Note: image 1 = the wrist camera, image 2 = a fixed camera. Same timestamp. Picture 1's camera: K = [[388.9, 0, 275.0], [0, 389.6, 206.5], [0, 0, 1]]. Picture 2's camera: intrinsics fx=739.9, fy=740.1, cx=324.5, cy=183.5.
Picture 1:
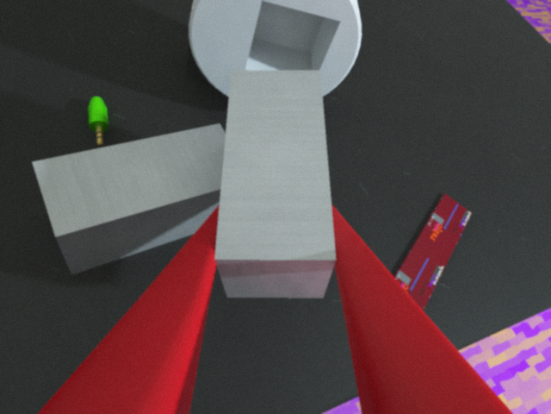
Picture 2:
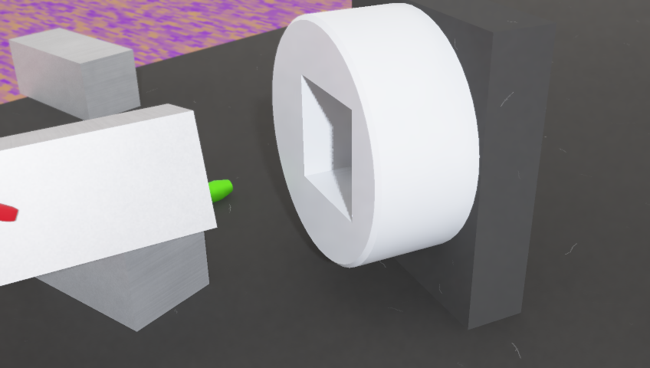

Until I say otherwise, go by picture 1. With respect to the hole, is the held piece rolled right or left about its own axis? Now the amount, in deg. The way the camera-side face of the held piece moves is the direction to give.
left, 15 deg
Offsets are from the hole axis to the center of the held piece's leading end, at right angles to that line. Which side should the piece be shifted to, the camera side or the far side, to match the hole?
The far side, 3 mm.
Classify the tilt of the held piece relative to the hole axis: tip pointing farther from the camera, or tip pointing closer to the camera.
closer
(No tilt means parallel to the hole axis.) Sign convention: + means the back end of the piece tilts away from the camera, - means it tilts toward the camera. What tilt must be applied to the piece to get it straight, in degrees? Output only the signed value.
-2
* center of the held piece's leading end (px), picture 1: (275, 103)
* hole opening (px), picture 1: (290, 46)
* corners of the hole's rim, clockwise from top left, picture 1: (262, 0), (340, 21), (313, 84), (245, 69)
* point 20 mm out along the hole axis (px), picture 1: (291, 70)
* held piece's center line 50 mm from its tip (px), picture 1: (275, 190)
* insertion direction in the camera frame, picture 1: [0.00, -0.84, 0.54]
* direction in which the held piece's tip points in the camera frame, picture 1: [0.00, -0.86, 0.51]
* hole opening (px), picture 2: (325, 146)
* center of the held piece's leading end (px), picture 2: (191, 162)
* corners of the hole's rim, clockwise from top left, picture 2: (301, 73), (351, 110), (352, 223), (304, 176)
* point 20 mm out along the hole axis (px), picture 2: (274, 156)
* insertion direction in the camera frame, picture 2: [0.91, -0.20, 0.37]
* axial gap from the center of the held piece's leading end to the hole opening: 47 mm
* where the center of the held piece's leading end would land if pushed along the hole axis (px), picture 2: (316, 137)
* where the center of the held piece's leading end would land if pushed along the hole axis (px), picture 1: (275, 43)
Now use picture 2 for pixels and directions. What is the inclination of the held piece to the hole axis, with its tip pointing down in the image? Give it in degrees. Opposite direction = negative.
-2
